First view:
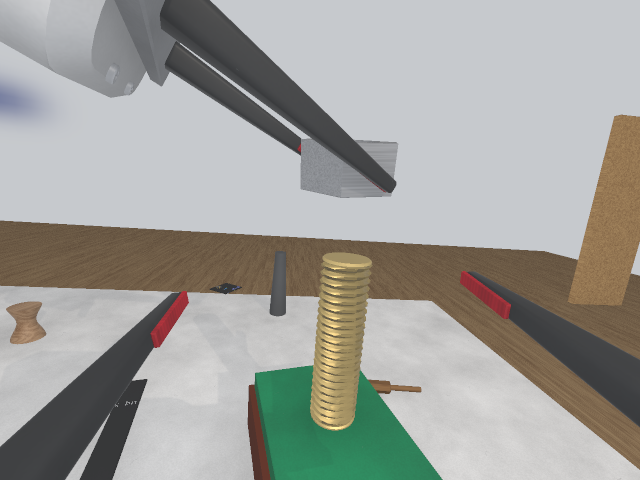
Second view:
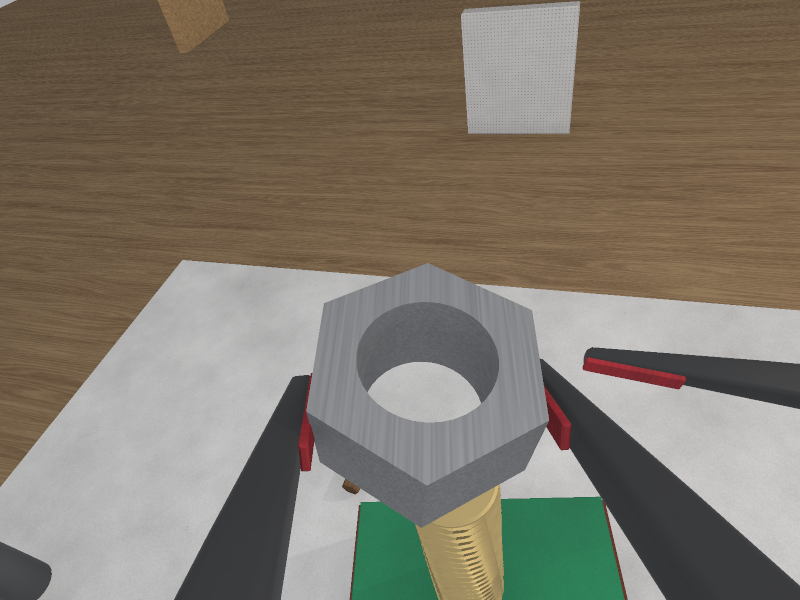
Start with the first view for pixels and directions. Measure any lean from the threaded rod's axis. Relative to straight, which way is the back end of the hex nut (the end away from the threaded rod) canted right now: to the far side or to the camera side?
Camera side

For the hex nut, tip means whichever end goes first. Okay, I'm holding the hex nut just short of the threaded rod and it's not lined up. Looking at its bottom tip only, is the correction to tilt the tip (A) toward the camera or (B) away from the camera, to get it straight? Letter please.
A

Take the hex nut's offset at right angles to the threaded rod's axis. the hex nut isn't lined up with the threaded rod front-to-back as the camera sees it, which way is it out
back, away from the camera

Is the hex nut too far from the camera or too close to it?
Too far from the camera, by 2.2 mm.

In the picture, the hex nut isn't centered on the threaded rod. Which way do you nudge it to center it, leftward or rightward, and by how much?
Rightward, 2.7 mm
